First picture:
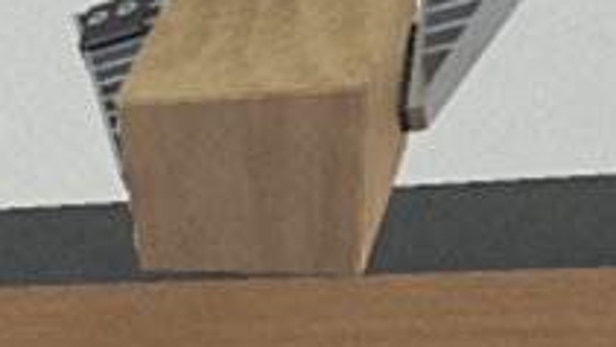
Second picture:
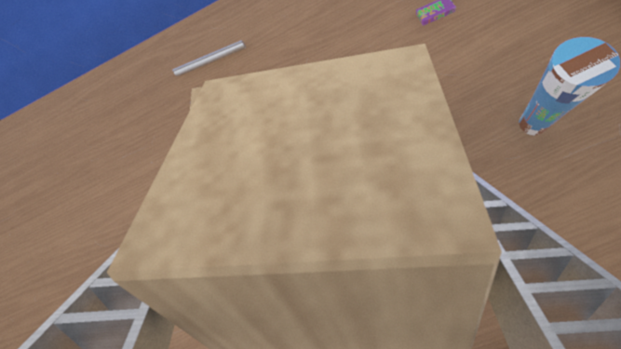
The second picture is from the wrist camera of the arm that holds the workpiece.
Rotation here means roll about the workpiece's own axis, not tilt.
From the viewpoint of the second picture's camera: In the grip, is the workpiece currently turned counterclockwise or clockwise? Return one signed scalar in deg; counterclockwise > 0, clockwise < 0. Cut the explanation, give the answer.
9

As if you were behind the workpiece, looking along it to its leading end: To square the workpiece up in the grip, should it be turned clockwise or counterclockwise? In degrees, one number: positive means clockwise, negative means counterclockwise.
9

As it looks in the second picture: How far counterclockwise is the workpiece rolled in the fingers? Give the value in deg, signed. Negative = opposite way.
9

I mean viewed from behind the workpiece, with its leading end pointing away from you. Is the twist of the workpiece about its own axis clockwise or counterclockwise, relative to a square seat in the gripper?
counterclockwise

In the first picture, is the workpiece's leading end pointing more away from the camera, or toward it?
toward
